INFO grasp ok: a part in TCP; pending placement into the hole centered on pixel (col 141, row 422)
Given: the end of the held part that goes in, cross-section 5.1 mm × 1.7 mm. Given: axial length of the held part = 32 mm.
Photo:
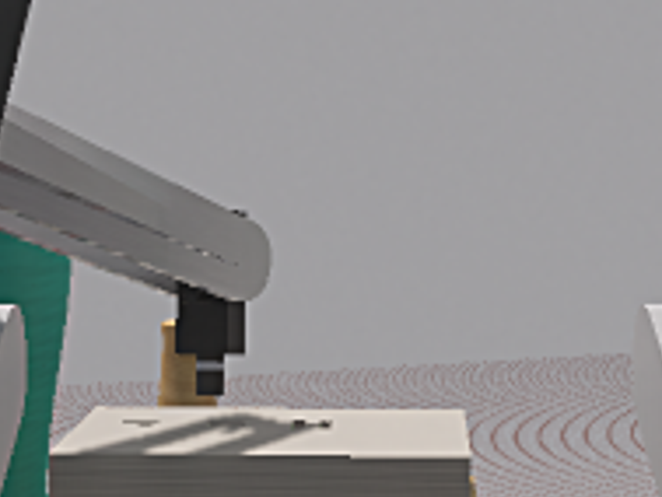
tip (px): (209, 395)
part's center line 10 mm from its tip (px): (210, 337)
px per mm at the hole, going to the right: 5.9
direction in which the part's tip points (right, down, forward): [-0.02, 1.00, -0.03]

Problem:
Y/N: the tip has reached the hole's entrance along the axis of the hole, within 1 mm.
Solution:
no
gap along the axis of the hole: 4.2 mm
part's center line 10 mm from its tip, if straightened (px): (209, 338)
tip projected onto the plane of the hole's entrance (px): (209, 420)
